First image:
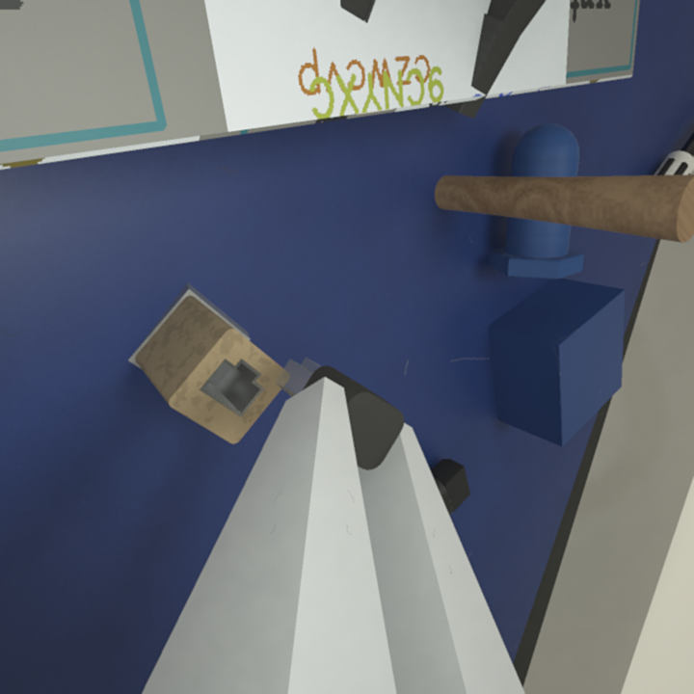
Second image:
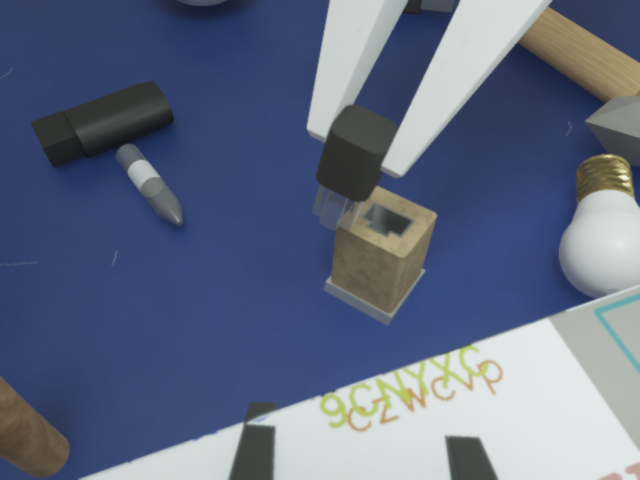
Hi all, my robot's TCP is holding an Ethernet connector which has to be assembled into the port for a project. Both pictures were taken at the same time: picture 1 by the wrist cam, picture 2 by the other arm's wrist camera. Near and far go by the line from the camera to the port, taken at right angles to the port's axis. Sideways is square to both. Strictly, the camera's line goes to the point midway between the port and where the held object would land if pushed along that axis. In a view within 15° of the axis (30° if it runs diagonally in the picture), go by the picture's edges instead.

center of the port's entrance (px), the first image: [233, 388]
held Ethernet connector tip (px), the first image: [301, 380]
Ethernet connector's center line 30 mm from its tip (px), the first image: [361, 427]
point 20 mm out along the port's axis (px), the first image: [274, 429]
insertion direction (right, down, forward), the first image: [-0.57, -0.35, 0.74]
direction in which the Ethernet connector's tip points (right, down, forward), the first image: [-0.46, -0.25, 0.85]
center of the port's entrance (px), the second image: [387, 219]
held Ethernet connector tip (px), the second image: [335, 215]
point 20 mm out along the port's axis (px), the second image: [398, 164]
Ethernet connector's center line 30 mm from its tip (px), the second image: [362, 135]
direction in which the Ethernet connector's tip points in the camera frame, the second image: [-0.20, 0.60, 0.78]
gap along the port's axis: 4 mm
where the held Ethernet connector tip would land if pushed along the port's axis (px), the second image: [334, 224]
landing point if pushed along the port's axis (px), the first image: [293, 374]
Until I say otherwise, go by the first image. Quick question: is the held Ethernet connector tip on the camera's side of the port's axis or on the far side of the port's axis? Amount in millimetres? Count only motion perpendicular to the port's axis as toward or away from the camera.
far side, 10 mm
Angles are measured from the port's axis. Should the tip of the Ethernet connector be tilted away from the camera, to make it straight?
No
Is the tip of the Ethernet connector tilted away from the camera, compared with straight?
Yes
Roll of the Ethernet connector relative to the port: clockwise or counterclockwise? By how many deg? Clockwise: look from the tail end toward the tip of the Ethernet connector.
counterclockwise, 8°
